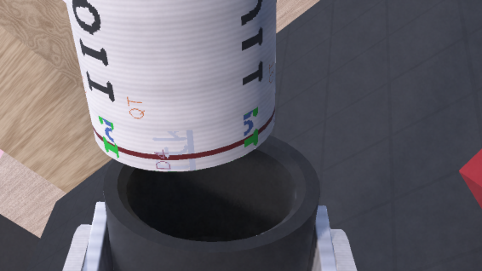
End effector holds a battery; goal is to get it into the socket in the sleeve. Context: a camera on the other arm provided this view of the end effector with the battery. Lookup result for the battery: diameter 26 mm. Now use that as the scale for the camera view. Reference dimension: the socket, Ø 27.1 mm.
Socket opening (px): (211, 179)
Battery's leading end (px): (184, 122)
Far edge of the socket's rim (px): (210, 134)
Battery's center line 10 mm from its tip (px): (177, 56)
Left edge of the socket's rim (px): (126, 179)
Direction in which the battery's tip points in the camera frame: [0.08, 0.76, 0.64]
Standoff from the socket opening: 11.0 mm
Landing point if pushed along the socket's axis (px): (185, 184)
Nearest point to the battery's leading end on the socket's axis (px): (212, 117)
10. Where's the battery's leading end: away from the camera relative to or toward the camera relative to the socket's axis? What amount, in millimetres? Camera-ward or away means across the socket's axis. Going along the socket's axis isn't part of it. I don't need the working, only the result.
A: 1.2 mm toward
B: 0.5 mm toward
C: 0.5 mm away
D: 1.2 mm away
A
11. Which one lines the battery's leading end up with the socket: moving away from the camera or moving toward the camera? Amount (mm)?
1.2 mm away
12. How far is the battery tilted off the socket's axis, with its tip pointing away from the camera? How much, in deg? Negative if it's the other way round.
0
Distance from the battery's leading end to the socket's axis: 4.2 mm
